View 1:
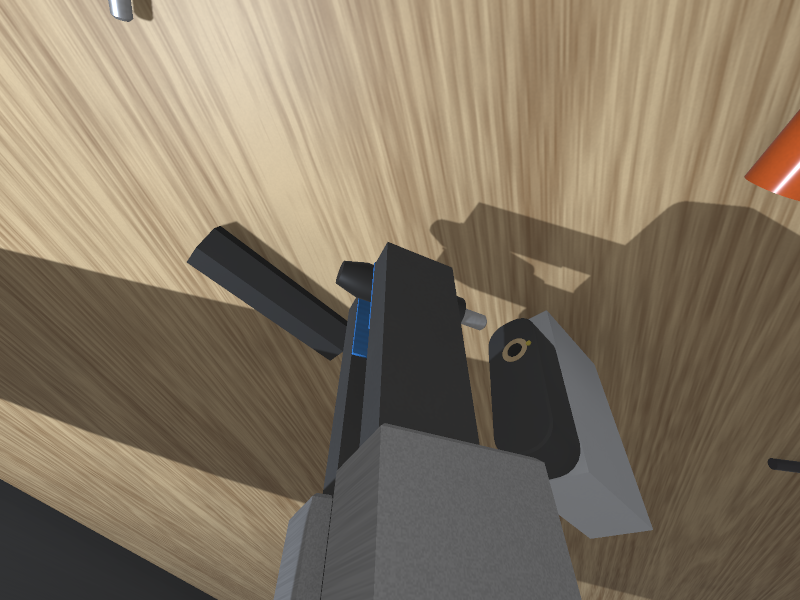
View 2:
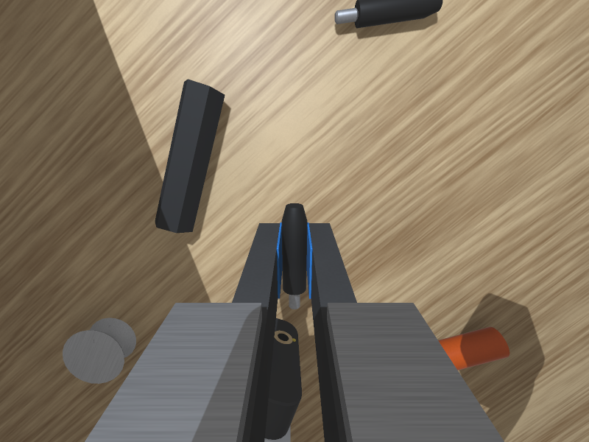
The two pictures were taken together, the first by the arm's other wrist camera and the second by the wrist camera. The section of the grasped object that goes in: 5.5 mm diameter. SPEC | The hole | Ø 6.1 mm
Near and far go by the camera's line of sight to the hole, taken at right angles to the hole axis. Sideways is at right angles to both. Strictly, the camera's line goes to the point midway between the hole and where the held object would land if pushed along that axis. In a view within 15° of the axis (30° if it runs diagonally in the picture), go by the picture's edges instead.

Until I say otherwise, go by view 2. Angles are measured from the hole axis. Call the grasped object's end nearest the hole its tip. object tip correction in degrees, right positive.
-17
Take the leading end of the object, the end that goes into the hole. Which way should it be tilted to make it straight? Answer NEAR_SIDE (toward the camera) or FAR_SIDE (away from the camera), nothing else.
NEAR_SIDE
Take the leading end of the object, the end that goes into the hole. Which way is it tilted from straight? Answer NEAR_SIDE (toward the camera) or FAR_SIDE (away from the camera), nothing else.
FAR_SIDE
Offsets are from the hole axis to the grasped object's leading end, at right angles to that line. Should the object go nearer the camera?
No
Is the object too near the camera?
Yes
